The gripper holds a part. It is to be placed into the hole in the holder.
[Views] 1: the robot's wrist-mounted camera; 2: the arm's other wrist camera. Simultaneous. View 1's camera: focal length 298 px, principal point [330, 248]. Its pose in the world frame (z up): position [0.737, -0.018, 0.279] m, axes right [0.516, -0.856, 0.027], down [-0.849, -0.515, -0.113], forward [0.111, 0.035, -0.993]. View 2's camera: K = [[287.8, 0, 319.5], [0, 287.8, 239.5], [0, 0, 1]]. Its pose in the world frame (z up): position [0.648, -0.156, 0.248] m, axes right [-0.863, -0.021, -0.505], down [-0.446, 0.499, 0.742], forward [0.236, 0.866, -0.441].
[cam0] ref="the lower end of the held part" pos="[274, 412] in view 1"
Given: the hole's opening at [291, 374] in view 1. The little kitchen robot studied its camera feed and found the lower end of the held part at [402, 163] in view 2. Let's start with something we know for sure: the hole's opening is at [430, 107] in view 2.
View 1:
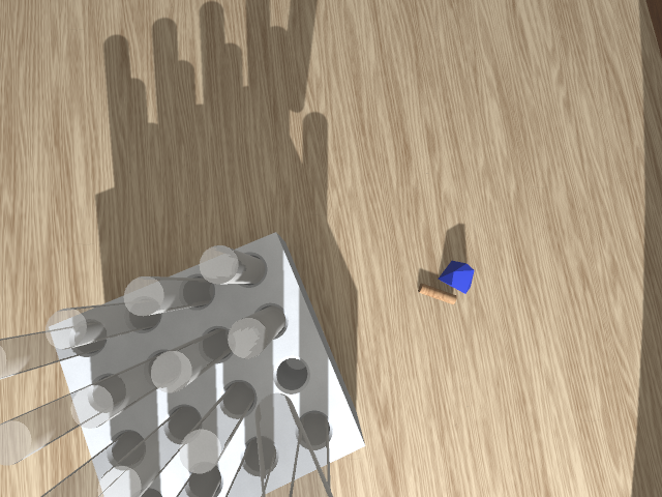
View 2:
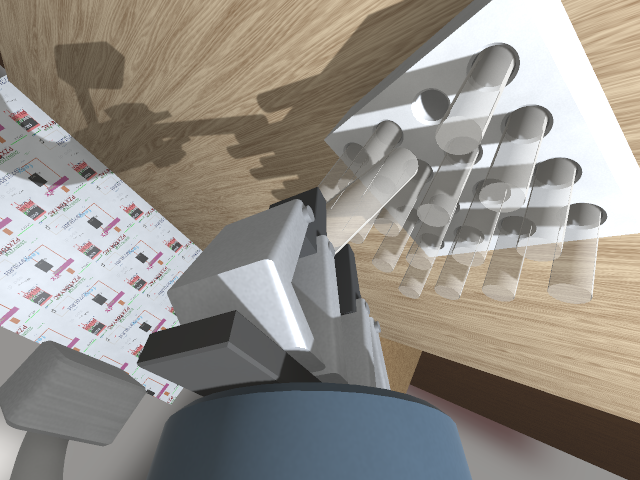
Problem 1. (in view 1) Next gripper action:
Swing the part's back end 14° left and 6° farther from the camera, pivoting on its leading end. Shift the part 2.0 mm right and 2.8 mm closer to the camera. Then push it straight in.

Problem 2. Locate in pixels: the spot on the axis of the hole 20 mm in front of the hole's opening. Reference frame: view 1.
[288, 384]

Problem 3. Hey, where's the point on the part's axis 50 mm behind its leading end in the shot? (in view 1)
[289, 468]

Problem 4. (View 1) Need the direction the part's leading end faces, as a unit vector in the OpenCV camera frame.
[-0.28, 0.12, 0.95]

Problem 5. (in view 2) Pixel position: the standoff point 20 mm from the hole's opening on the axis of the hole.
[420, 124]

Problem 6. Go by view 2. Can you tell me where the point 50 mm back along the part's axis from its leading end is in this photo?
[357, 203]

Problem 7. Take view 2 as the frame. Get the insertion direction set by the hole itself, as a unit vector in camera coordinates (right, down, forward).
[0.50, -0.74, 0.44]

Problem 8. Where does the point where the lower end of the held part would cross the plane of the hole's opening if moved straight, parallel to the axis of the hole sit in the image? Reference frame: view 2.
[434, 111]

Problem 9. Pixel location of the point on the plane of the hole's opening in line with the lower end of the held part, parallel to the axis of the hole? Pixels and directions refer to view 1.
[287, 377]

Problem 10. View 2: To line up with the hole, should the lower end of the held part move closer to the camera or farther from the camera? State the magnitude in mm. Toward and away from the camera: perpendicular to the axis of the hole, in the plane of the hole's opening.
closer, 0.9 mm
